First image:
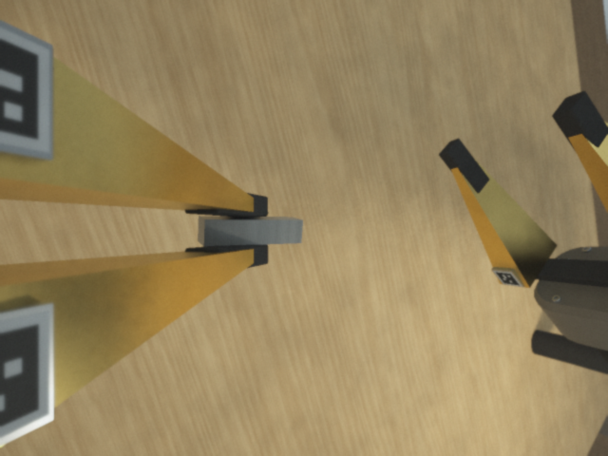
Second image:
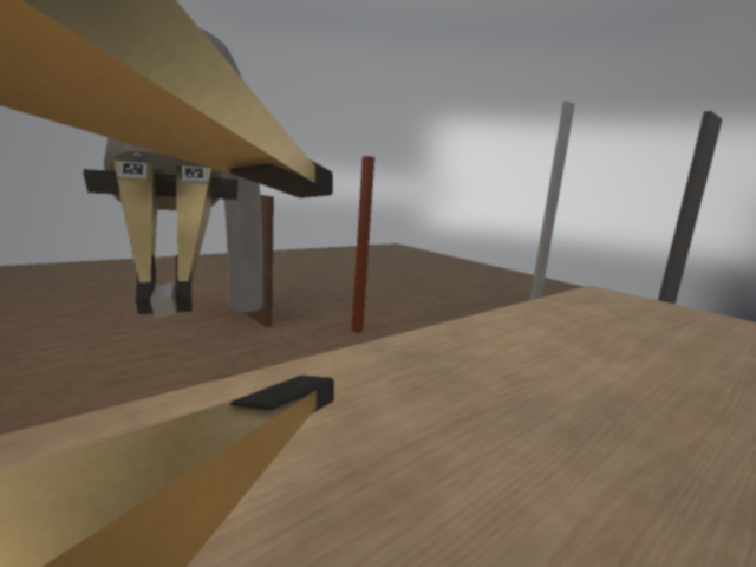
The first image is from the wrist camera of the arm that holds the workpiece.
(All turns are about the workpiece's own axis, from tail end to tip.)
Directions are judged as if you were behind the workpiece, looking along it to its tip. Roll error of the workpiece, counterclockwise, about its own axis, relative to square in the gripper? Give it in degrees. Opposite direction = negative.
-10.0

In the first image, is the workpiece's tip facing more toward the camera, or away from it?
away

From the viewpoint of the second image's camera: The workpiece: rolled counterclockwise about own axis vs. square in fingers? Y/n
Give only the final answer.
yes

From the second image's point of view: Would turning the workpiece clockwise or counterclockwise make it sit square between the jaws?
clockwise
